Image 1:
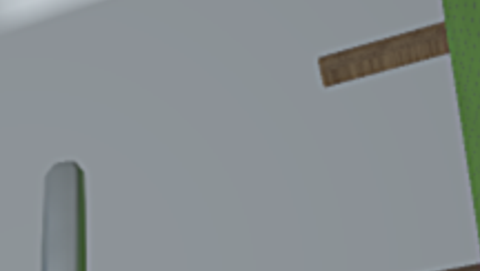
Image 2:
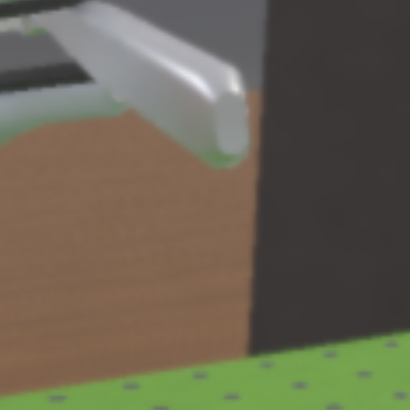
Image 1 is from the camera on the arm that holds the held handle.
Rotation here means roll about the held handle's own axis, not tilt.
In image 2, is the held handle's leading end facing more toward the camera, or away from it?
Toward
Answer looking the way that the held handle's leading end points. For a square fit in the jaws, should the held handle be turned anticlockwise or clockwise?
Clockwise
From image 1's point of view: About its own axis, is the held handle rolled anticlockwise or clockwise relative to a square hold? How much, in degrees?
14° anticlockwise
